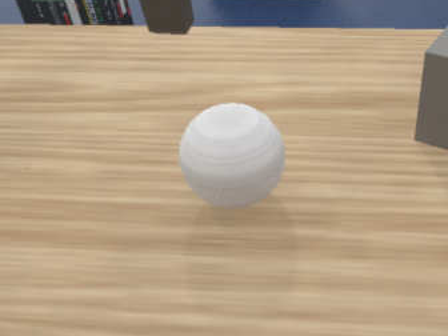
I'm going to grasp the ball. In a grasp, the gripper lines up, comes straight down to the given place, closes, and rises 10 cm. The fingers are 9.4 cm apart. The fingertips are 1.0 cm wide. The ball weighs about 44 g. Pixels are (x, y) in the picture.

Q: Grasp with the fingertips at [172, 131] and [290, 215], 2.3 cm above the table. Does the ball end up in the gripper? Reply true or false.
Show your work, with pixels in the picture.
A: Way in: clear.
The fingers overlap it by 2.9 cm from their tips.
Width at the pads: 5.1 cm
Once gripped, the pads press on it head-on.
Weight: about 44 g
Center of mass: [233, 156], 0.7 cm horizontally from the middle of where it's gripped
The pads can hold that.
Answer: true
